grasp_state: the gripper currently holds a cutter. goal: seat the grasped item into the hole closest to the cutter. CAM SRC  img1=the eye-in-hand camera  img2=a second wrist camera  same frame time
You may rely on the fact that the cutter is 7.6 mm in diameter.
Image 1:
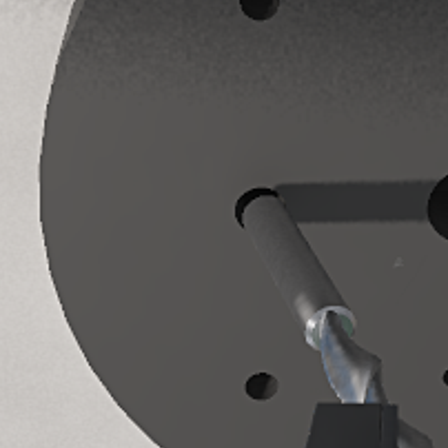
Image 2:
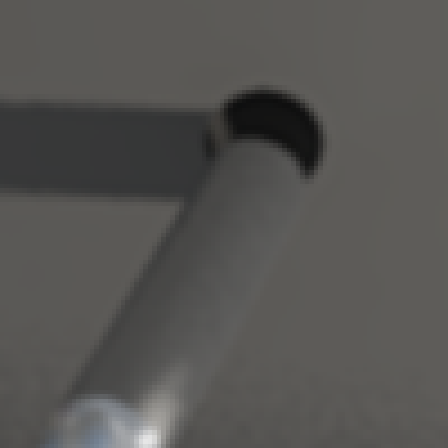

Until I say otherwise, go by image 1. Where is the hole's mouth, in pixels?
[260, 210]

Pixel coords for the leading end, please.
[263, 214]

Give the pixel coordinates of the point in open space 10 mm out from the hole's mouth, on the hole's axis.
[264, 238]

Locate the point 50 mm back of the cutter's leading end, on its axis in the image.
[356, 373]

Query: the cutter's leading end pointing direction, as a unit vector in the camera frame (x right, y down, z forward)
[-0.36, -0.47, 0.80]

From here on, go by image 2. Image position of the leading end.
[257, 183]

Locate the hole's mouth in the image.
[264, 143]

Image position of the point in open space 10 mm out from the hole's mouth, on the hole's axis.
[255, 203]

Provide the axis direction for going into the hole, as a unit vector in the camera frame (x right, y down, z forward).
[0.18, -0.52, 0.84]

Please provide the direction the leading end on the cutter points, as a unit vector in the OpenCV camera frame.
[0.36, -0.51, 0.78]

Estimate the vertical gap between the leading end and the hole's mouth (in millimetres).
4.1 mm

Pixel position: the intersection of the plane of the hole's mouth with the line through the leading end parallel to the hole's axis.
[260, 159]

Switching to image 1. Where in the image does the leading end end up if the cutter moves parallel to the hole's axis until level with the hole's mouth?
[262, 203]

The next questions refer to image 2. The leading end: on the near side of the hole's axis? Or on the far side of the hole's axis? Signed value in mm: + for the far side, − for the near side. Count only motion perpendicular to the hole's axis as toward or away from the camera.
1.4

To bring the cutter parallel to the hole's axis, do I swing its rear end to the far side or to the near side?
Near side

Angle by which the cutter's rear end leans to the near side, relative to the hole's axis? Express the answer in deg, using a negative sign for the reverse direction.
-2
